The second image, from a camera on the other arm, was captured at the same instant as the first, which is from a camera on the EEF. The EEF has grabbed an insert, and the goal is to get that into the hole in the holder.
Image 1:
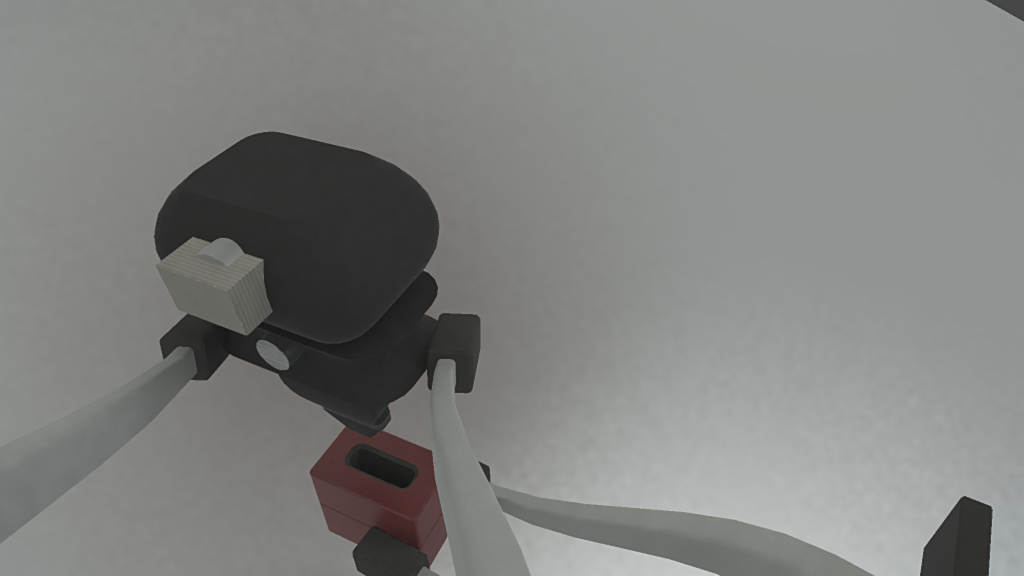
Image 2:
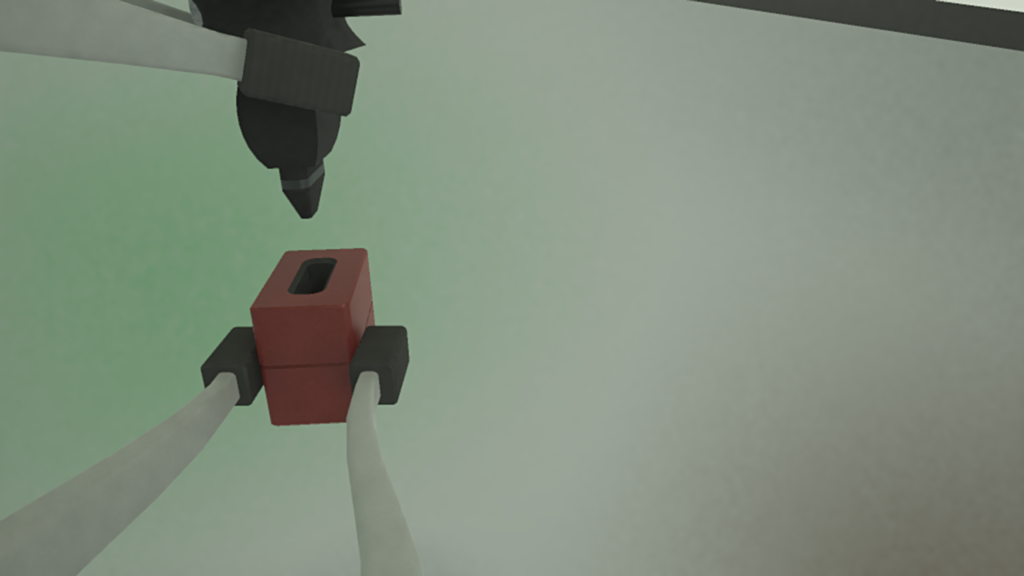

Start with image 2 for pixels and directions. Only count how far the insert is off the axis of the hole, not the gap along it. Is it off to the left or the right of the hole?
right
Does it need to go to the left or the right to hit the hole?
left
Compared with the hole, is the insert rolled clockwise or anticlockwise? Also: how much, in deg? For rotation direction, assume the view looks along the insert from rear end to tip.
Clockwise, 1 degree
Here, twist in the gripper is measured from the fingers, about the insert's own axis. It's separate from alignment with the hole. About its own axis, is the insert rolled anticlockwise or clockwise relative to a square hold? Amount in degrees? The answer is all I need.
Clockwise, 23 degrees
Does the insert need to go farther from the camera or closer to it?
Closer to the camera, by 3.0 mm.
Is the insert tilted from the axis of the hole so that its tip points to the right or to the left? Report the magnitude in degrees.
Right, 1 degree
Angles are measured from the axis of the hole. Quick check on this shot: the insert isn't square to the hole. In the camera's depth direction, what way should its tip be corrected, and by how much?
Away from the camera, 3°
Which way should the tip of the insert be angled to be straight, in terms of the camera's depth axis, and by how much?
Away from the camera, 3°
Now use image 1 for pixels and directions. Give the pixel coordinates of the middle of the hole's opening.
(381, 465)
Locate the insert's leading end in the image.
(362, 430)
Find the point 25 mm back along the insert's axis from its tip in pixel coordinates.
(336, 347)
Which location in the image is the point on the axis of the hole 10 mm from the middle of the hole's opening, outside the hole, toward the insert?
(375, 437)
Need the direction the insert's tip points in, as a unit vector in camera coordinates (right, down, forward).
[0.05, 0.75, 0.66]
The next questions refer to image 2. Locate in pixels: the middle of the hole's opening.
(313, 275)
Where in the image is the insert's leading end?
(309, 214)
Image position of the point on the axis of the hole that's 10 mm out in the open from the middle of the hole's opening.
(306, 223)
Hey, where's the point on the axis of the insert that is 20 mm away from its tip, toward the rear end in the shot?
(292, 101)
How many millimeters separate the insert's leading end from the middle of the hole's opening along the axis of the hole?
10.7 mm
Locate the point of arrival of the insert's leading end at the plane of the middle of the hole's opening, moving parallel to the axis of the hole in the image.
(317, 268)
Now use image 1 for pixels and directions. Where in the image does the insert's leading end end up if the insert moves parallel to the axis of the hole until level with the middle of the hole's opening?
(369, 460)
